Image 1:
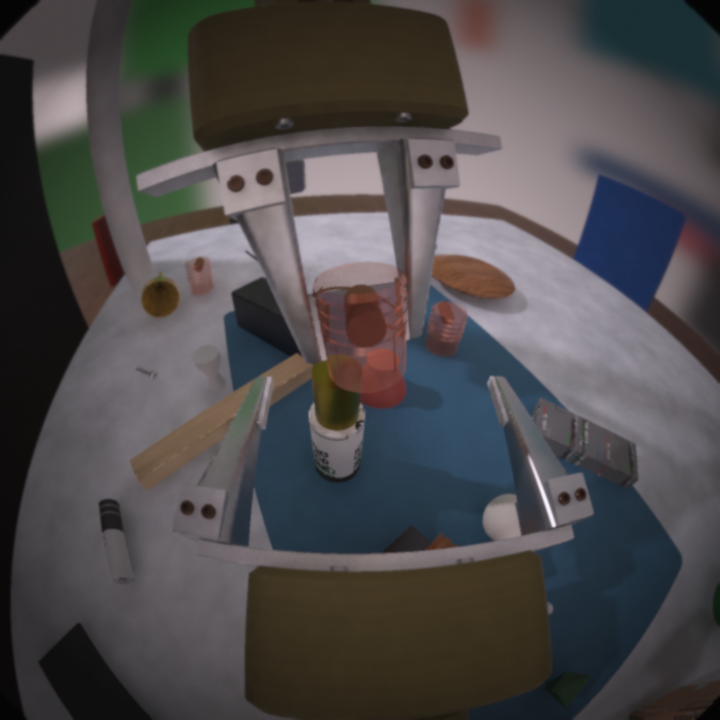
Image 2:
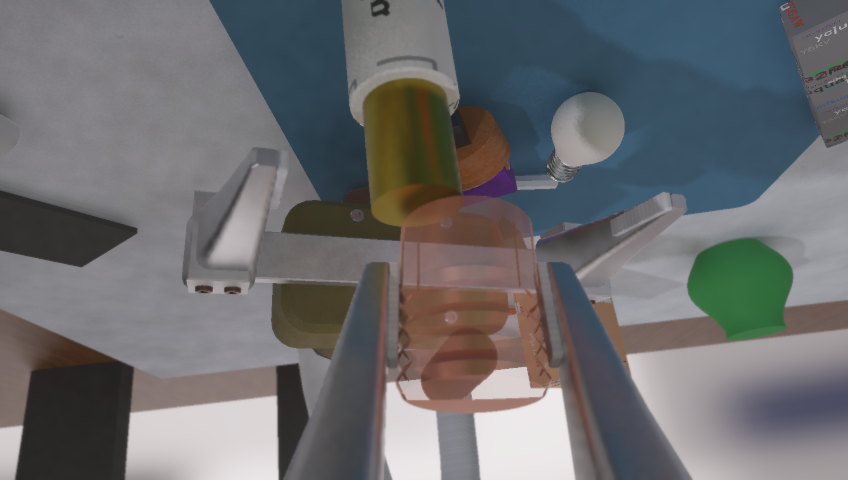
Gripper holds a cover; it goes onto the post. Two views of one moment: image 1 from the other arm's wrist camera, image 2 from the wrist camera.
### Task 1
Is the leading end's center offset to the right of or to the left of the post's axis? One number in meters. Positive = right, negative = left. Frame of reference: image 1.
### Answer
0.0121

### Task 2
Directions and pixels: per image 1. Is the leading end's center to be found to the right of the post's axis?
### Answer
yes

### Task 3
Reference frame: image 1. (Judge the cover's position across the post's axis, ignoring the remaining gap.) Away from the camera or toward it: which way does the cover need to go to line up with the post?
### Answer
away

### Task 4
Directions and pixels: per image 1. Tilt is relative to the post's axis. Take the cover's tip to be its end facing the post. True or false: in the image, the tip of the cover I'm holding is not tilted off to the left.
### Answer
True

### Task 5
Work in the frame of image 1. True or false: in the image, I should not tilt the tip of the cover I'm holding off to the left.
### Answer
False

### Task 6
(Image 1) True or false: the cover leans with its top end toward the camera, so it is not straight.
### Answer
False

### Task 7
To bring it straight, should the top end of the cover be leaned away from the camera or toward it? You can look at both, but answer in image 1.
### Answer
Lean it 3.9 degrees toward the camera.

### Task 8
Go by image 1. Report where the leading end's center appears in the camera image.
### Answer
(367, 367)

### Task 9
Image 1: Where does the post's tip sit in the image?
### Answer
(337, 370)

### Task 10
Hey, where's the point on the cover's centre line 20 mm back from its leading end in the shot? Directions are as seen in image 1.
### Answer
(363, 323)

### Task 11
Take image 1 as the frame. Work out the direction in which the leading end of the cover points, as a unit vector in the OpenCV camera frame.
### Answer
[0.08, 0.78, 0.62]

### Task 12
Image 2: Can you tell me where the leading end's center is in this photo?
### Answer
(466, 231)

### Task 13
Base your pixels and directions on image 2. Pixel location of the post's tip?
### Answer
(417, 206)

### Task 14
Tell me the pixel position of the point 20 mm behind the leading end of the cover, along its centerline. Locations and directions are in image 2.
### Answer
(469, 310)

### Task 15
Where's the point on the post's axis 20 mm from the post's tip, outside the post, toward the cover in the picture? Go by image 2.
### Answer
(428, 290)

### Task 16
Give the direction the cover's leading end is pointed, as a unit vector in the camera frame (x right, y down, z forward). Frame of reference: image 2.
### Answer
[0.00, -0.87, 0.50]

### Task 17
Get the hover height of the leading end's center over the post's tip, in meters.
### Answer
0.0046

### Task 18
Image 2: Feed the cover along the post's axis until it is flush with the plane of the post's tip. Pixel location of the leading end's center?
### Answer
(463, 213)

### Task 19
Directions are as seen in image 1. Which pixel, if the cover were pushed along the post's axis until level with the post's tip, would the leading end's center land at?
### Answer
(366, 375)
